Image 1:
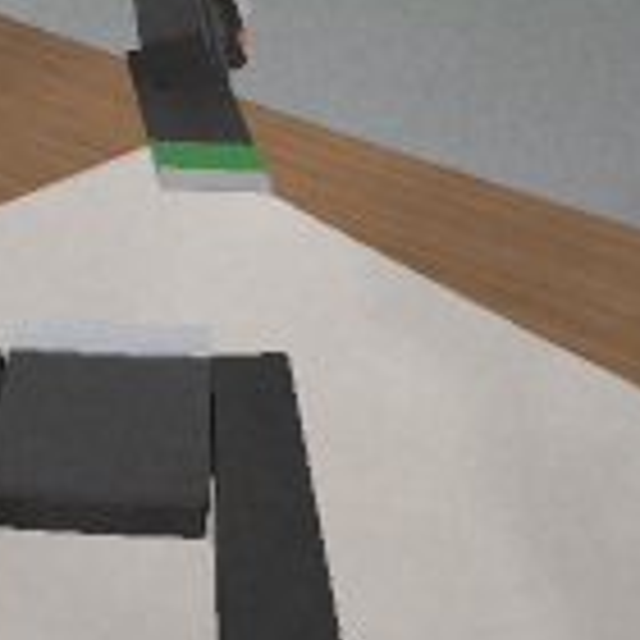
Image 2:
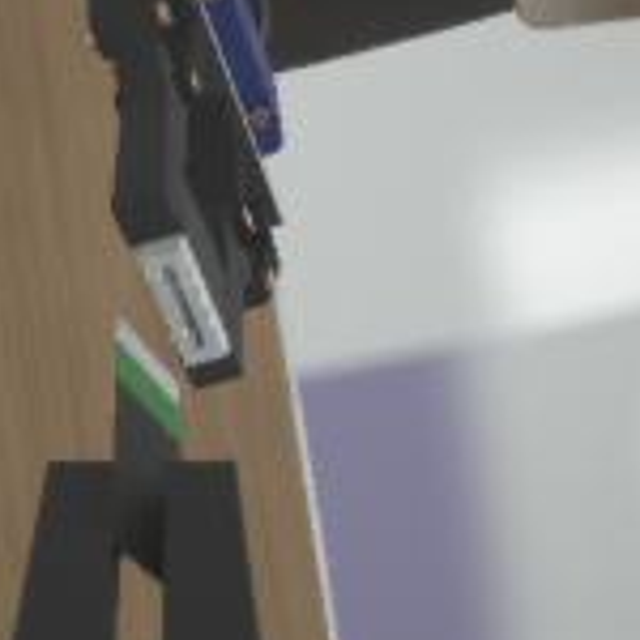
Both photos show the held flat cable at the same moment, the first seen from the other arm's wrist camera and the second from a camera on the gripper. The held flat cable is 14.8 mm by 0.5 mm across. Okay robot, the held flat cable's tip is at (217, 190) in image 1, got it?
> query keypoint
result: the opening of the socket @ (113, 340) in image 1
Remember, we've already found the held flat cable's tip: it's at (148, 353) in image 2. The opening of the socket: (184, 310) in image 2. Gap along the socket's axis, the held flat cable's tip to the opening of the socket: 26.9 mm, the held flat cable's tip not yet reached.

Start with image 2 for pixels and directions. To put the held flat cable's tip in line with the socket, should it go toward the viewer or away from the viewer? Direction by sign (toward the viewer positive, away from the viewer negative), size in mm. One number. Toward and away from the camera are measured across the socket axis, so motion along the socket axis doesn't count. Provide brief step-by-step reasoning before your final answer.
Image 2: leading end at (148, 353), socket at (184, 310)
Image 1: leading end at (217, 190), socket at (113, 340)
Let g be the gap along the axis, d the offset away from image 2's camera, and s the offset to the right in image 2
s ≈ -4.4 mm
In image 2 it looks 5.9 mm out along the axis: 0.55 g + 0.84 d + 0.02 s = 5.9
In image 1 it looks 20.3 mm out along the axis: 0.73 g - 0.33 d + 0.6 s = 20.3
Solving: g = 26.7 mm, d = -10.4 mm
=> -10.4

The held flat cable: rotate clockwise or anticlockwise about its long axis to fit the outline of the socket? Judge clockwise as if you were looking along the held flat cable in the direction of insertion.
clockwise

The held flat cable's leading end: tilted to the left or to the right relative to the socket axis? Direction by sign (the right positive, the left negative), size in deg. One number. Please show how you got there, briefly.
Leading end at (148, 353)
30 mm back along its center line: (148, 547)
If it were straight, that would be at (131, 513)
The difference has a component of 19.3 px to the right
At about 9.29 px/mm, that's 19.3 / 9.29 = 2.1 mm
Its back end leans asin(2.1 / 30) = 4° that way, so its leading end points to the left
=> -4

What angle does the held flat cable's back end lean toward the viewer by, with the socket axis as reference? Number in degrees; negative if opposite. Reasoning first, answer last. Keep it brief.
If it were straight, the held flat cable would be seen about 36° from end-on
It's seen about 47° from end-on
Its back end leans 47 - 36 = 11° away from the viewer, so its leading end points toward the viewer
=> -11

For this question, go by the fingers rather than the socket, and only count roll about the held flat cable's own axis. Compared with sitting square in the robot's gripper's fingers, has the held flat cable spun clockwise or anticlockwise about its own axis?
anticlockwise
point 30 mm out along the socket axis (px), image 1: (130, 173)
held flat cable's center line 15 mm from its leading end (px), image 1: (195, 123)
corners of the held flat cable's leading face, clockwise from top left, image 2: (116, 319), (120, 318), (179, 384), (175, 386)
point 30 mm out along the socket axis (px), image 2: (176, 432)
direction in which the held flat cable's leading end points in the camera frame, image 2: [-0.01, -0.54, 0.84]
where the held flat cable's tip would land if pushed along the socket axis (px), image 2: (159, 250)
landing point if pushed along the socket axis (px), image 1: (216, 343)
